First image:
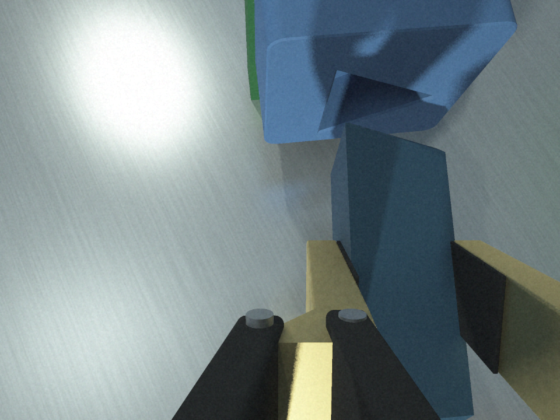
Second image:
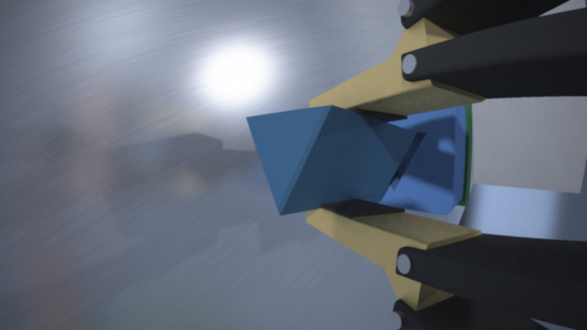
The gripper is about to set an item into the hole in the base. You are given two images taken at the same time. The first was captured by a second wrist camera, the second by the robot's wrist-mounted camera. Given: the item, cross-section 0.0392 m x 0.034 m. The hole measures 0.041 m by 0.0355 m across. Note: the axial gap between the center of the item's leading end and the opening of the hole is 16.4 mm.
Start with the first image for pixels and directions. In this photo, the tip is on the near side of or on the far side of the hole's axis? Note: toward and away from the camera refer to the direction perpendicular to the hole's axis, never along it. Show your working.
The first image: tip at (372, 148), hole at (363, 103)
The second image: tip at (383, 154), hole at (393, 152)
Let g be the gap along the axis, d the offset away from the first image's camera, and s the offset to the right in the first image
s ≈ 0.5 mm
In the first image it looks 14.3 mm out along the axis: 0.9 g + 0.43 d = 14.3
In the second image it looks 5.7 mm out along the axis: 0.42 g + 0.9 d - 0.09 s = 5.7
Solving: g = 16.5 mm, d = -1.3 mm
Final answer: near side
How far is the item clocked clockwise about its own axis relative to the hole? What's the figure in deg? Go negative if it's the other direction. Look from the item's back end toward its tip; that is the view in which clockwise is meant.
-2
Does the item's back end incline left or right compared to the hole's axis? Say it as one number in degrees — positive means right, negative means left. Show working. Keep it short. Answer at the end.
Tip at (372, 148)
50 mm back along its center line: (382, 310)
If it were straight, that would be at (401, 309)
The difference has a component of 18.1 px left
At about 3.57 px/mm, that's 18.1 / 3.57 = 5.1 mm
Its back end leans asin(5.1 / 50) = 6° that way, so its tip points right
Final answer: -6
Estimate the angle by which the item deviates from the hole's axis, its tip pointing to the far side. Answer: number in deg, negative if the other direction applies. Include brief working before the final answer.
If it were straight, the item would be seen about 70° from end-on
It's seen about 66° from end-on
Its back end leans 70 - 66 = 4° to the near side, so its tip points to the far side
Final answer: 4
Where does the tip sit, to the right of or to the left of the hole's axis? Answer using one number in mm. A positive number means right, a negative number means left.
0.5
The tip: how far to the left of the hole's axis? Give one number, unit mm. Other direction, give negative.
-0.5
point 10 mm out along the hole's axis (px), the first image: (368, 131)
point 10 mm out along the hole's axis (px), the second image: (386, 153)
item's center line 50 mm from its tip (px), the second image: (330, 150)
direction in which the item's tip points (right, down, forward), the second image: [0.67, 0.02, 0.74]
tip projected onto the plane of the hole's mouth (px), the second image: (395, 152)
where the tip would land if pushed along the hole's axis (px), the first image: (364, 101)
